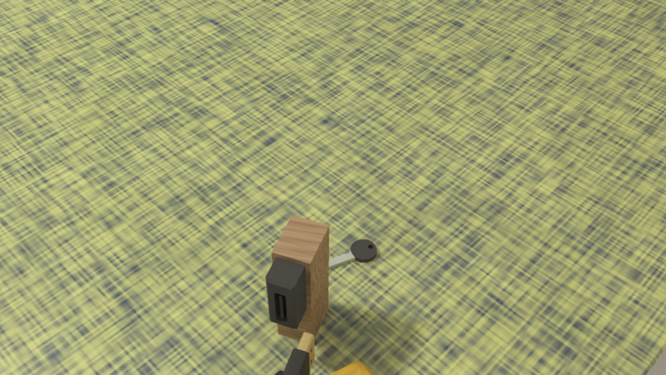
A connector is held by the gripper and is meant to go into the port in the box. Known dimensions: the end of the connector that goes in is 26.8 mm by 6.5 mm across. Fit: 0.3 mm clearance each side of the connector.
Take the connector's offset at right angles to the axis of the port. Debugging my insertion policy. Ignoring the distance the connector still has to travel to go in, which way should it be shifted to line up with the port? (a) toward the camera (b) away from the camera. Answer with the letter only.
a
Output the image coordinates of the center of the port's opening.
x=280, y=308
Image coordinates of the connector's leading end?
x=309, y=346
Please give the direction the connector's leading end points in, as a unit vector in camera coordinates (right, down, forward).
[0.31, -0.67, 0.67]
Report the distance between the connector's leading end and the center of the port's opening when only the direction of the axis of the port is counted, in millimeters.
11
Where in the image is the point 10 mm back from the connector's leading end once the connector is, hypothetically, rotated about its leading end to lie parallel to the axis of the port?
x=302, y=360
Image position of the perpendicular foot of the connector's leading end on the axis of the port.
x=273, y=323
